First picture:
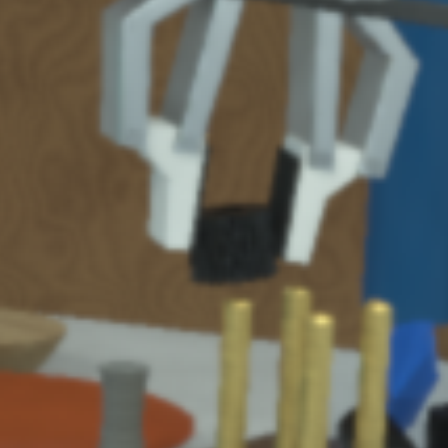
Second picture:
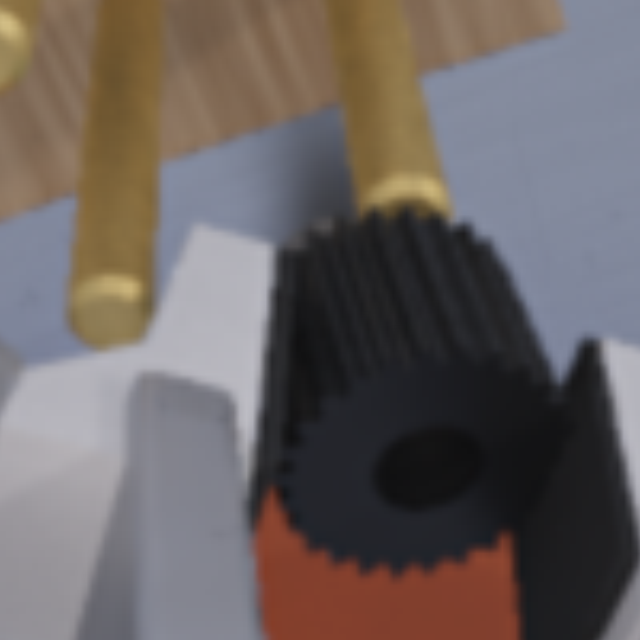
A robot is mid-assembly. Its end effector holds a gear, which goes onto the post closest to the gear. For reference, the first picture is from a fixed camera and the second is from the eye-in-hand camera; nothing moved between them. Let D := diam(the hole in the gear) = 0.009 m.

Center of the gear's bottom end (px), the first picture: (234, 276)
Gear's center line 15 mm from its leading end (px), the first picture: (229, 223)
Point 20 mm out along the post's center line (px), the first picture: (241, 228)
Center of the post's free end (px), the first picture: (237, 299)
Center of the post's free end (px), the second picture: (407, 223)
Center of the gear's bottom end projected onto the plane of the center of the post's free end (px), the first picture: (233, 294)
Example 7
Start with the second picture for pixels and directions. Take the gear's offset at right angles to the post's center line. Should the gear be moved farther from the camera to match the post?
No
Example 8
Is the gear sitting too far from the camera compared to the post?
Yes
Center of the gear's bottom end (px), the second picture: (377, 320)
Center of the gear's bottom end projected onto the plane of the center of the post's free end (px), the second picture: (372, 288)
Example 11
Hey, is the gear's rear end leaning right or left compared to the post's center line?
Right
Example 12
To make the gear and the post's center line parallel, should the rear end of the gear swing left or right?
Left
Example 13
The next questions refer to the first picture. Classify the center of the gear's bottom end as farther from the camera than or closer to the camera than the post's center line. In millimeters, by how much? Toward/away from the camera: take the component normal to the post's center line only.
Farther, 7.1 mm
